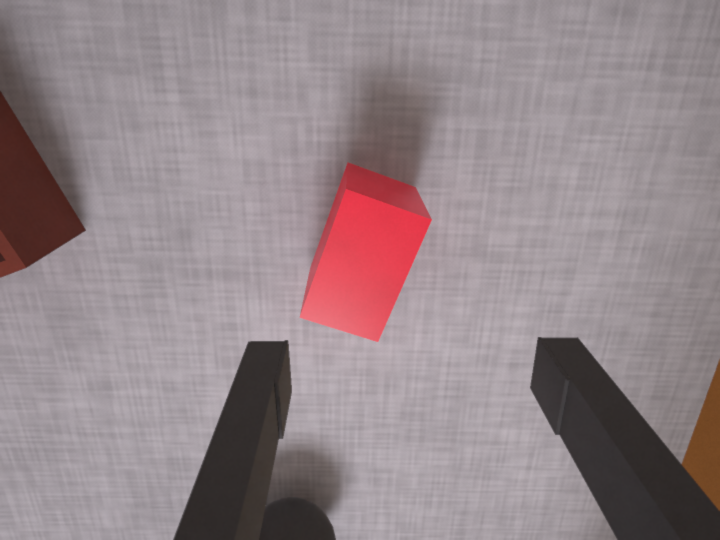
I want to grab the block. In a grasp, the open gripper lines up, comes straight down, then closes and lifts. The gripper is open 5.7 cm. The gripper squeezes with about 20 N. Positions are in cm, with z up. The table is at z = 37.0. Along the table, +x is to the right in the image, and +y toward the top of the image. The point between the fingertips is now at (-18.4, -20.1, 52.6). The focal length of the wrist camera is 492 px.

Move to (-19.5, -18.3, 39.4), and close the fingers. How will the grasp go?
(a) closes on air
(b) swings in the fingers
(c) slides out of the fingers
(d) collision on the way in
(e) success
c

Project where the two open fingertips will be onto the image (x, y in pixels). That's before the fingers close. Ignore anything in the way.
(299, 171) and (421, 170)

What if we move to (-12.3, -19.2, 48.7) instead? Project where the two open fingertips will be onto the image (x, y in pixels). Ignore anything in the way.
(508, 265) and (695, 263)

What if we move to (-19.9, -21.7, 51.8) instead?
(242, 401) and (460, 399)

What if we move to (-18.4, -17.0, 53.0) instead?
(279, 247) and (560, 244)

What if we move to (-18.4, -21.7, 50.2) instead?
(302, 363) and (497, 361)

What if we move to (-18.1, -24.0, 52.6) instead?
(309, 490) and (524, 487)

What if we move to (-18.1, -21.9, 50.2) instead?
(313, 371) and (505, 368)
